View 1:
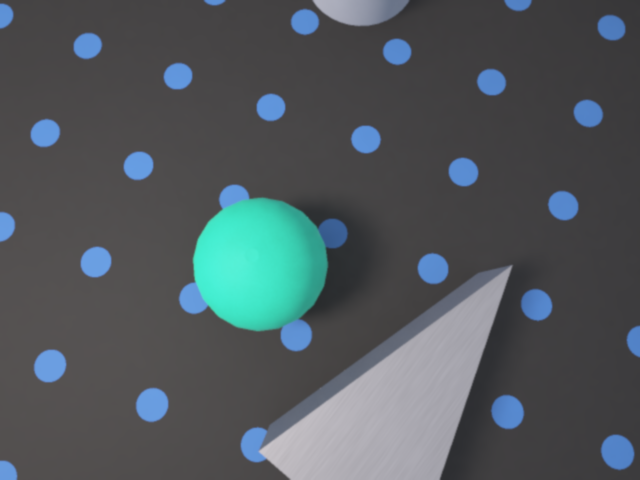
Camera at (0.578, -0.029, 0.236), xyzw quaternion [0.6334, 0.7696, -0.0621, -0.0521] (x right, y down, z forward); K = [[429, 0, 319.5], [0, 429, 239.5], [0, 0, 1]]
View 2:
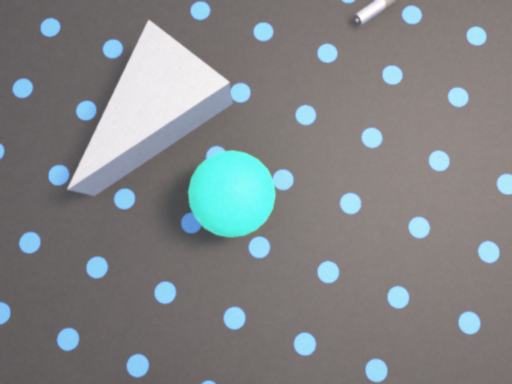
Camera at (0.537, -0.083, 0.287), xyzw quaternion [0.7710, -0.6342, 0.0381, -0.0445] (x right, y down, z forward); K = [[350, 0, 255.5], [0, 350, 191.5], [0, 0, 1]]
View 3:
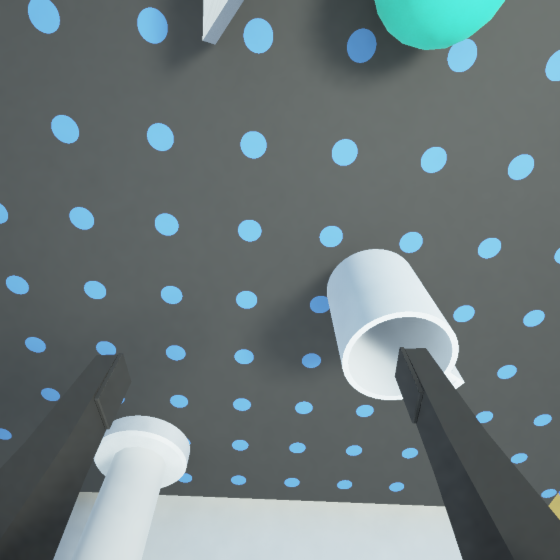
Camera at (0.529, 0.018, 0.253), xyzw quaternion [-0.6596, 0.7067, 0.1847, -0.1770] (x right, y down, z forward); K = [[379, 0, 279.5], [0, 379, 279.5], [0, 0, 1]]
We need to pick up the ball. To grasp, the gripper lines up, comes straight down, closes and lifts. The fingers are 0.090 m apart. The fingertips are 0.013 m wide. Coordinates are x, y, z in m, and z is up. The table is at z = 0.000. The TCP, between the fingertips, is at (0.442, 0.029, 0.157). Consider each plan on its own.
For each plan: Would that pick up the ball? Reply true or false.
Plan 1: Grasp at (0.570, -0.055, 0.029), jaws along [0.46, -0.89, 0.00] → true
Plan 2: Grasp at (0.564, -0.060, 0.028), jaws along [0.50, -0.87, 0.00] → true
